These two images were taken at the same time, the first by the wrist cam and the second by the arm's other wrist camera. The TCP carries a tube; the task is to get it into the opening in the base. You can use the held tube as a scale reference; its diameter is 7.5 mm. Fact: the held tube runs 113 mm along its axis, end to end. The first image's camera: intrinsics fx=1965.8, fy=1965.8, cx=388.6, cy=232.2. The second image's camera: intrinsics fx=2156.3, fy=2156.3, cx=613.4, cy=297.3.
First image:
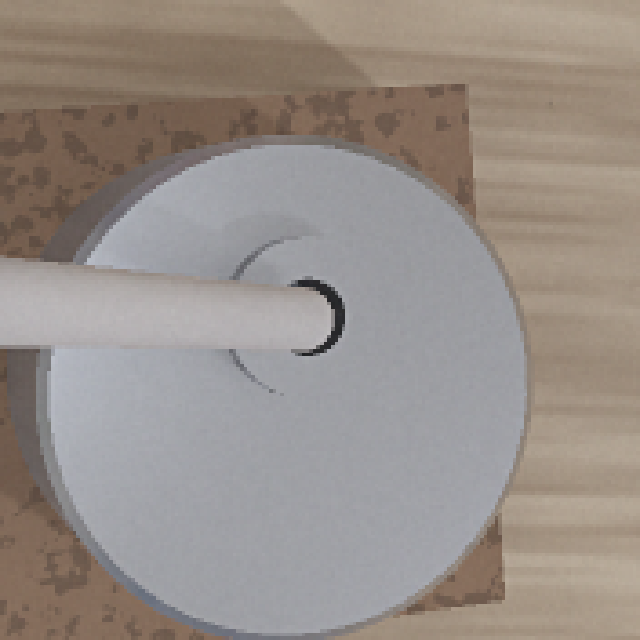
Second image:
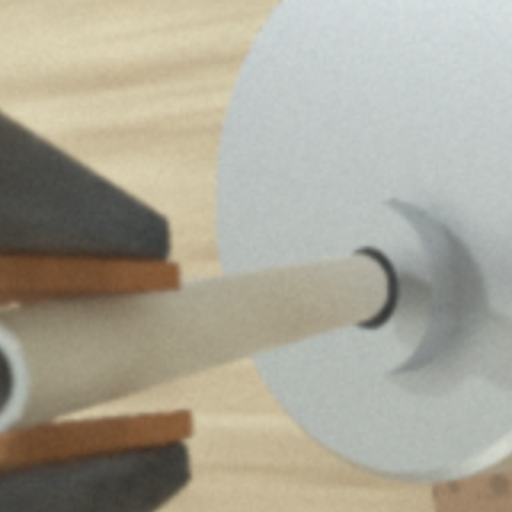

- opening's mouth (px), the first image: (308, 317)
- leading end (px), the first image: (303, 319)
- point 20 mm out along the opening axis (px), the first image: (351, 324)
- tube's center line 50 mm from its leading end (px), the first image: (121, 308)
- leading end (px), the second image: (354, 287)
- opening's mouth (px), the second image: (368, 288)
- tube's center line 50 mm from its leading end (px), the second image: (240, 314)
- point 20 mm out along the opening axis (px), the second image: (232, 295)
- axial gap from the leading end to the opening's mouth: 3.6 mm
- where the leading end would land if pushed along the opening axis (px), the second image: (377, 286)
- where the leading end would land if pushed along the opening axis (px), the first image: (296, 318)

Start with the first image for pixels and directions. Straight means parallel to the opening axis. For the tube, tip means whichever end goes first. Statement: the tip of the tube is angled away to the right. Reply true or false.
true

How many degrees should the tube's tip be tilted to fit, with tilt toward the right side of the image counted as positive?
-34°

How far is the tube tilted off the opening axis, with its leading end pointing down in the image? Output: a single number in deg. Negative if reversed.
4

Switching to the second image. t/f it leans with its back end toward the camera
true

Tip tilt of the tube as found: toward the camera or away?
As found, the tip is tilted 34° away from the camera.
